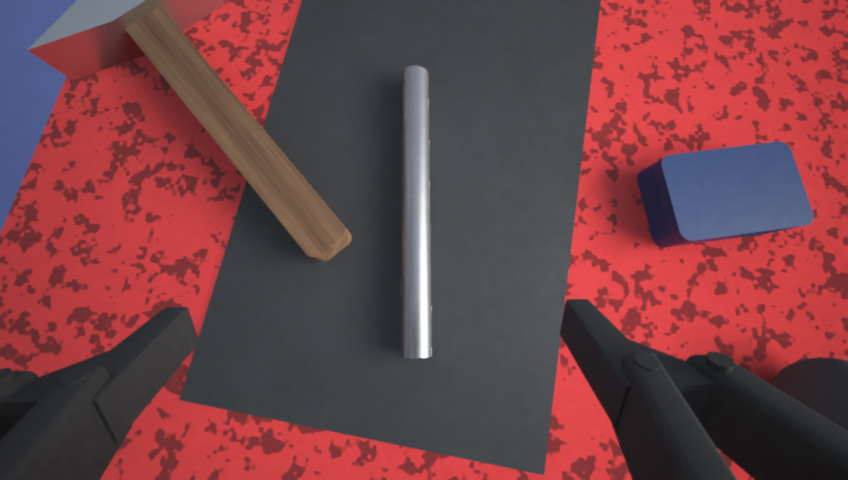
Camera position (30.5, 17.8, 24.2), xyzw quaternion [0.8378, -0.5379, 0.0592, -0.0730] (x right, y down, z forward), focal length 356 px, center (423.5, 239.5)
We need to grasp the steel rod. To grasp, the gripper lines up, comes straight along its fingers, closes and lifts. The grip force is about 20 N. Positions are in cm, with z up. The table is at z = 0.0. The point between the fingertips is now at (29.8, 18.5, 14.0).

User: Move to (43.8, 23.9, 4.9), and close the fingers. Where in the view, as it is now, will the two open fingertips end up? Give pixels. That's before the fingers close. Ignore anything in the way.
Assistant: (331, 62) and (499, 61)

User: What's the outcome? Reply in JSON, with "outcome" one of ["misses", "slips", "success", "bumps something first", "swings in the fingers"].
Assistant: {"outcome": "misses"}

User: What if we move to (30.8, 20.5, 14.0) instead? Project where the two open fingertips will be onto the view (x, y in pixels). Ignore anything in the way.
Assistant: (152, 262) and (511, 255)

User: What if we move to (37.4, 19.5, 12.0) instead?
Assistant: (312, 118) and (586, 116)

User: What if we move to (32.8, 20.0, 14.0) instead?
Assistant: (207, 207) and (552, 203)

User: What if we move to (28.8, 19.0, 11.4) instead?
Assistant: (214, 341) and (509, 334)

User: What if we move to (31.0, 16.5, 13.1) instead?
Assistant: (293, 313) and (625, 307)

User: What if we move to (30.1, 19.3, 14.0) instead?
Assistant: (174, 302) and (539, 295)

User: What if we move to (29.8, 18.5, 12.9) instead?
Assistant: (217, 323) and (547, 316)
